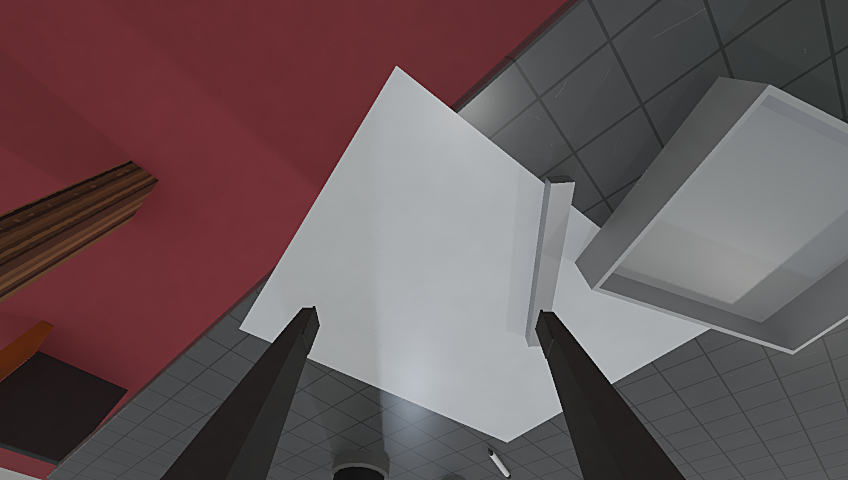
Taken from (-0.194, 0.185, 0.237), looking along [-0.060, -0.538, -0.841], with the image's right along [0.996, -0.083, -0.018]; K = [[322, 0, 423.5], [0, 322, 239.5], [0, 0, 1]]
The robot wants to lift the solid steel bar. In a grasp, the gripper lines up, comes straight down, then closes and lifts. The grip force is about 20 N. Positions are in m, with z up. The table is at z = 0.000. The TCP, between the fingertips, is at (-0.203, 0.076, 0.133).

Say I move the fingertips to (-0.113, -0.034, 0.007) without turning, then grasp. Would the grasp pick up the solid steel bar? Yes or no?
Yes

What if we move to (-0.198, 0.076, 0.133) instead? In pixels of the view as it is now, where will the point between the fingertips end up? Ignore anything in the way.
(439, 317)

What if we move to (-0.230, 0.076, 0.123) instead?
(373, 304)

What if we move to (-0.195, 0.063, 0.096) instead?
(444, 285)

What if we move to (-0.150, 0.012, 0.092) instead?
(515, 335)
